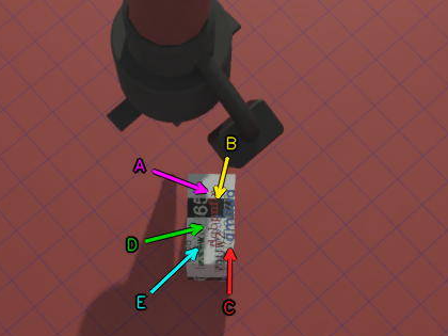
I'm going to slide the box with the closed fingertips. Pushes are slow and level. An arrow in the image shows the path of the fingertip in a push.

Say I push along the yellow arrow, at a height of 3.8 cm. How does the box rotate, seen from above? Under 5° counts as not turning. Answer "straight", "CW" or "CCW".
straight
